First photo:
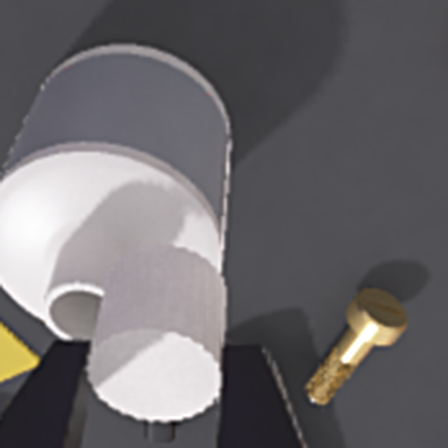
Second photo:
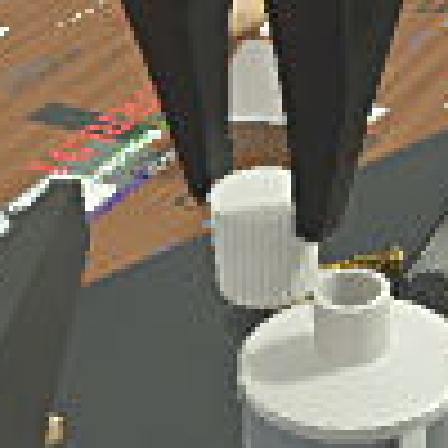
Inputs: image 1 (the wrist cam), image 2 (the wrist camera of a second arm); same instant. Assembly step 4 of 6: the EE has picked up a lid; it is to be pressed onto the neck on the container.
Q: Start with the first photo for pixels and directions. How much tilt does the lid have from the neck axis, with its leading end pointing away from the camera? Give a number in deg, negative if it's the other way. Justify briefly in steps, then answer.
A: If it were straight, the lid would be seen about 43° from end-on
It's seen about 41° from end-on
Its rear end leans 43 - 41 = 2° closer to the camera, so its leading end points farther from the camera
Answer: +2

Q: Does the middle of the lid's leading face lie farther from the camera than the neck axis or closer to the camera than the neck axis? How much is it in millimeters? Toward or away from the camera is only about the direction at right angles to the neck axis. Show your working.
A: The first photo: leading end at (165, 291), neck at (84, 316)
The second photo: leading end at (269, 279), neck at (350, 288)
Let g be the gap along the axis, d the offset away from the first photo's camera, and s the offset to the right in the first photo
s ≈ 12.4 mm
In the first photo it looks -7.1 mm out along the axis: 0.72 g + 0.69 d - 0.04 s = -7.1
In the second photo it looks -15.6 mm across the axis (right is positive): 0.78 d - 0.62 s = -15.6
Solving: g = 0.5 mm, d = -10.1 mm
Answer: Closer, 10.1 mm
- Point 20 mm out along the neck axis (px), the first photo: (64, 406)
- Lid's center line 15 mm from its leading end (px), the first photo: (156, 356)
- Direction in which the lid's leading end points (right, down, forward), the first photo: [0.01, -0.49, 0.87]
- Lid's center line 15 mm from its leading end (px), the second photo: (262, 213)
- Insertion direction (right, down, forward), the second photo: [0.01, 0.87, 0.49]
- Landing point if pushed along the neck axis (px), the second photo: (269, 281)
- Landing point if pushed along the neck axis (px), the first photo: (166, 289)

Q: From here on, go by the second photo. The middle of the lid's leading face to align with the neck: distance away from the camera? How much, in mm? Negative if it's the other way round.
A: -4.0
